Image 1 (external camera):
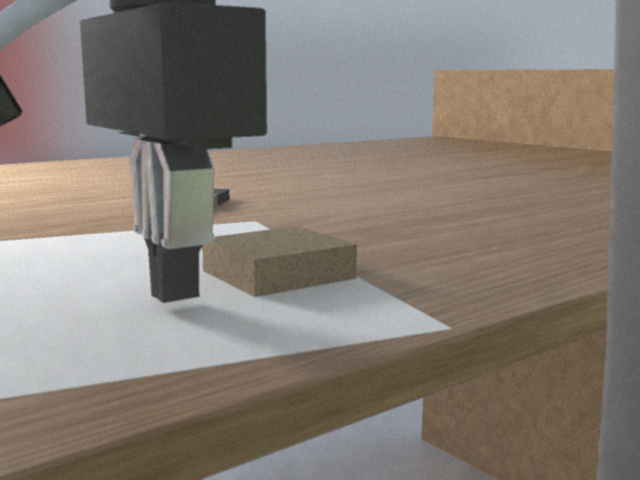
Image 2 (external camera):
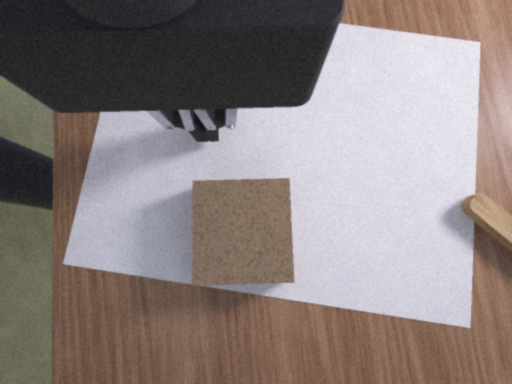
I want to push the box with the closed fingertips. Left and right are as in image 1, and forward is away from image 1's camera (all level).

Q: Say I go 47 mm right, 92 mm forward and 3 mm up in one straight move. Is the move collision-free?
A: No
